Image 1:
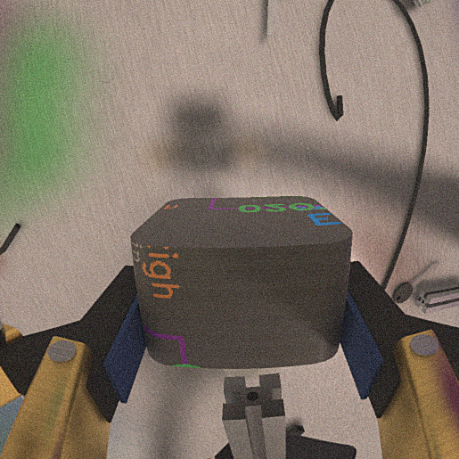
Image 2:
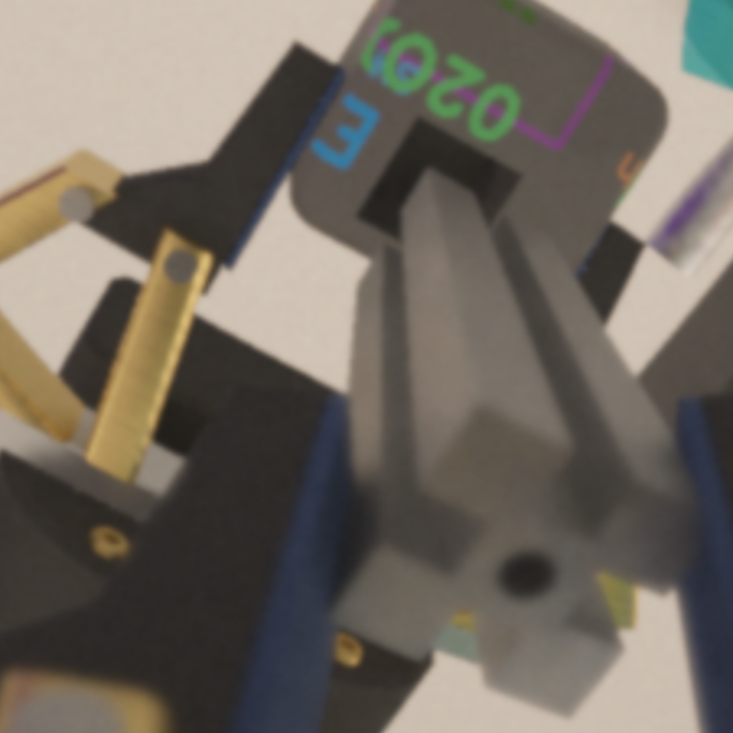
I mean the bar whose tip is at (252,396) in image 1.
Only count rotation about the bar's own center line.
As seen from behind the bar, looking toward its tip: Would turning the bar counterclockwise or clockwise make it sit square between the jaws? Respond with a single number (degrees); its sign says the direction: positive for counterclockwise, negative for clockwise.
31

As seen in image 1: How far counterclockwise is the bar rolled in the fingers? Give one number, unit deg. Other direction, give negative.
31
